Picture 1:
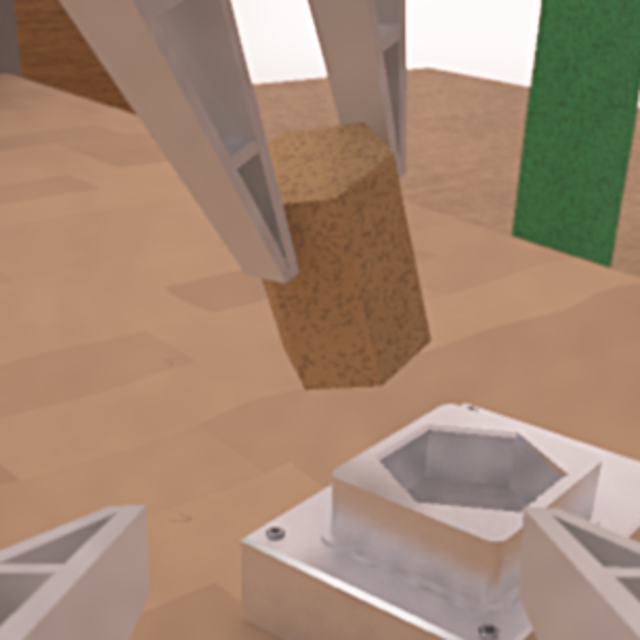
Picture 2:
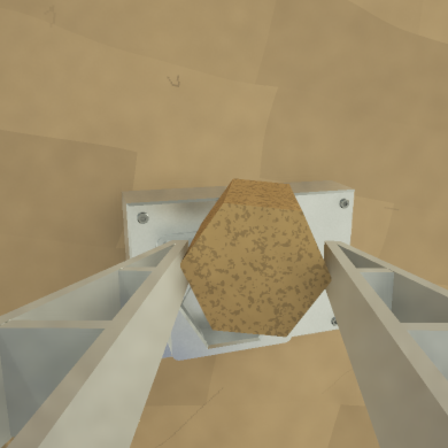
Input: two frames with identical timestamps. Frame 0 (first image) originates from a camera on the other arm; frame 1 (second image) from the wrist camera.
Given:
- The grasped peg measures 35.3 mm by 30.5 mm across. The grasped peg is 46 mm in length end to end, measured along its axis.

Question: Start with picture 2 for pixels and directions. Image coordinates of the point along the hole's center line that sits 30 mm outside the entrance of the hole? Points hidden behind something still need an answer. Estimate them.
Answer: [262, 339]

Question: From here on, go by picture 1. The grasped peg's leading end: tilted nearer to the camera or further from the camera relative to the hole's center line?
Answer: further

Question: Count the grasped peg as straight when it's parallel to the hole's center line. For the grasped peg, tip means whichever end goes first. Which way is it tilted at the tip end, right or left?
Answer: right

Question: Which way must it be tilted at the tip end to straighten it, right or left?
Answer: left

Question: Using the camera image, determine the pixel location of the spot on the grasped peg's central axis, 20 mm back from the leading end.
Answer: [336, 271]

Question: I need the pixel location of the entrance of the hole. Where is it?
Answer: [470, 465]

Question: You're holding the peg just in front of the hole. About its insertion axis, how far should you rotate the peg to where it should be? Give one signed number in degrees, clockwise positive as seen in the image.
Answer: -6°

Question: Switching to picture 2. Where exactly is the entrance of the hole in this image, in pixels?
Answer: [234, 300]

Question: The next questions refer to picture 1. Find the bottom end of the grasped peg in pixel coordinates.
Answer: [356, 345]

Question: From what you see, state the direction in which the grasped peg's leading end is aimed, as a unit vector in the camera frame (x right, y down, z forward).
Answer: [0.23, 0.71, 0.67]

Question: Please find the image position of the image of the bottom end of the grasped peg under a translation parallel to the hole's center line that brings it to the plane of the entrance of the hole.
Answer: [352, 418]

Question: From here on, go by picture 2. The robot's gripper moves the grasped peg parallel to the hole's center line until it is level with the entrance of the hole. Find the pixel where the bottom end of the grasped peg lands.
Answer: [239, 214]

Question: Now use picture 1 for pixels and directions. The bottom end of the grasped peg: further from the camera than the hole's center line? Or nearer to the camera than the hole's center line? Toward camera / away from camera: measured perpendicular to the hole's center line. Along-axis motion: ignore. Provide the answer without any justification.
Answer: further

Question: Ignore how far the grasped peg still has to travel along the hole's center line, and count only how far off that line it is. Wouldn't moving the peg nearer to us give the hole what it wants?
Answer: Yes

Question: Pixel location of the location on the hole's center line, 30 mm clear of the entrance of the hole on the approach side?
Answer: [484, 337]

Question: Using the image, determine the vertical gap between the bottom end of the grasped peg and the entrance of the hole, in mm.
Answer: 18.4

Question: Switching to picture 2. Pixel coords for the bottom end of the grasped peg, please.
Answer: [256, 228]

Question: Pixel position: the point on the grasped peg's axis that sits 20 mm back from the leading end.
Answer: [256, 244]
